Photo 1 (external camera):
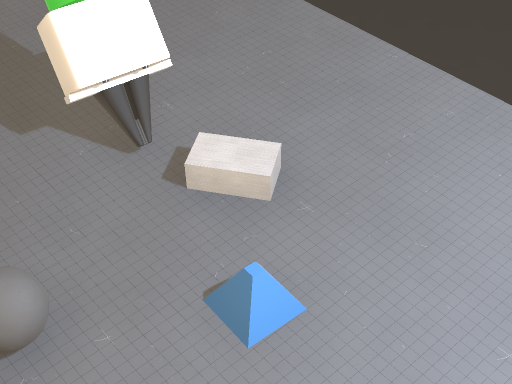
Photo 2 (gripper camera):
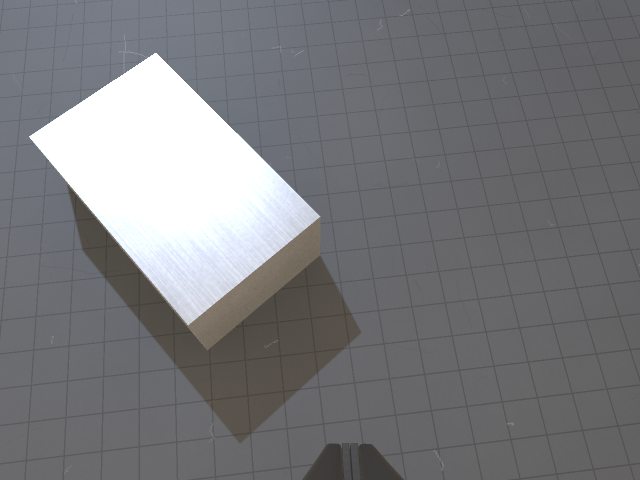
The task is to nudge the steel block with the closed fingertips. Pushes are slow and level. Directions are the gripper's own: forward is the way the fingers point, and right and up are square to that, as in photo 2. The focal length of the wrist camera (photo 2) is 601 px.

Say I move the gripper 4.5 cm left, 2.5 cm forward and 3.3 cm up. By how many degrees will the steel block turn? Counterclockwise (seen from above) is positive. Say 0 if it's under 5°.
-18
